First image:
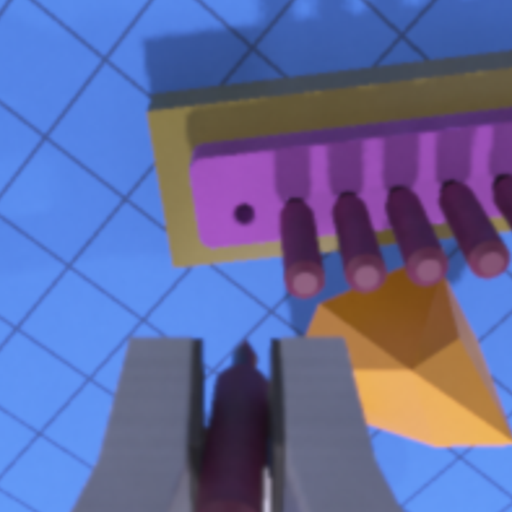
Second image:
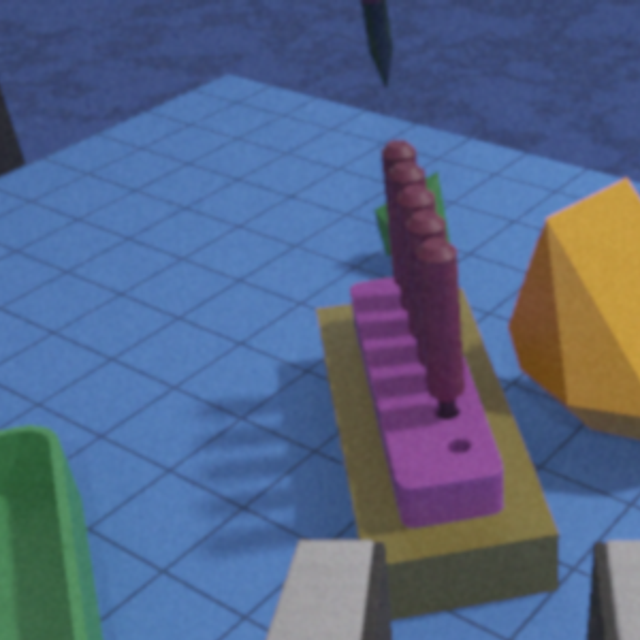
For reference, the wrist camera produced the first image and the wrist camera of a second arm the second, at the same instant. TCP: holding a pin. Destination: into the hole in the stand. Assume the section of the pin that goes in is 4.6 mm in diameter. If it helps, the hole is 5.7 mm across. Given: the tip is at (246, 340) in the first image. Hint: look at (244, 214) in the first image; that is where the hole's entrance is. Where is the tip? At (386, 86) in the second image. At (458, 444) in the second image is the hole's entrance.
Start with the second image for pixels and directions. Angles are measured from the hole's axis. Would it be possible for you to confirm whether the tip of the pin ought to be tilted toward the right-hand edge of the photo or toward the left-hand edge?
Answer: It ought to be tilted toward the left-hand edge.
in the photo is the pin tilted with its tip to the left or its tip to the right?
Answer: right
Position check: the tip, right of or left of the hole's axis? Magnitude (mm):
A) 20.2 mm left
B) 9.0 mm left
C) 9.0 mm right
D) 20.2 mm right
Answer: B
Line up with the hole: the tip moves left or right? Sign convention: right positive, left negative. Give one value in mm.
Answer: 9.0
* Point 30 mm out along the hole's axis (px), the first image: (244, 260)
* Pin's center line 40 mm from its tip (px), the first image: (234, 465)
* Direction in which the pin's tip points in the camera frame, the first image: [0.05, -0.43, 0.90]
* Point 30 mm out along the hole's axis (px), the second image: (451, 337)
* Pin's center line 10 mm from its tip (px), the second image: (378, 31)
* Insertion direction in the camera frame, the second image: [0.03, 0.73, 0.68]
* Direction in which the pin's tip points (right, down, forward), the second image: [0.08, 0.69, 0.72]
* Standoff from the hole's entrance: 85.0 mm
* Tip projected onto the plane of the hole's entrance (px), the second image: (420, 446)
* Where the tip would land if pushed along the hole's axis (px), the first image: (246, 181)
